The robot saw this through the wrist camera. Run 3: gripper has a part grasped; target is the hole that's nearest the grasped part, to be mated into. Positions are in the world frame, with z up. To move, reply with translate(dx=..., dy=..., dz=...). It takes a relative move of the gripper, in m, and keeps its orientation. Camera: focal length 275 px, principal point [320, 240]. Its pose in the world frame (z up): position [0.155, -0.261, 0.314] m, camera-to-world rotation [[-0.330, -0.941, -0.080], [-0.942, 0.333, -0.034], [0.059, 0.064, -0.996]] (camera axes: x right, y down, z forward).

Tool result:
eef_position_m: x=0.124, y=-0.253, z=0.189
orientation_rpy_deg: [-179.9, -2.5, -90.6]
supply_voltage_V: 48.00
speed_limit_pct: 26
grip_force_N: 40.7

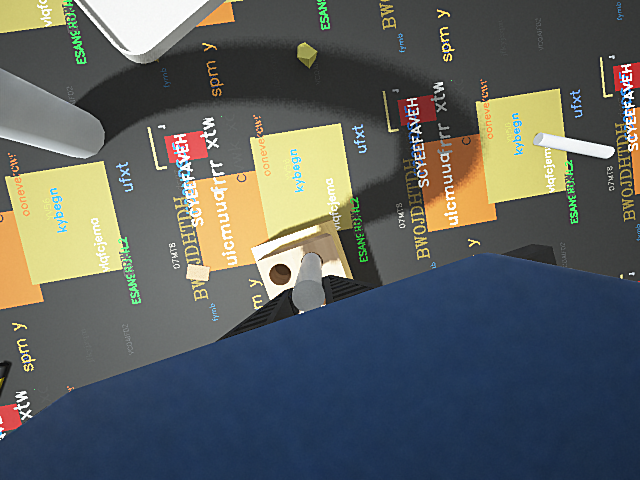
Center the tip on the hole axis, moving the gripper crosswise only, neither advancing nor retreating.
translate(dx=-0.001, dy=0.000, dz=0.000)
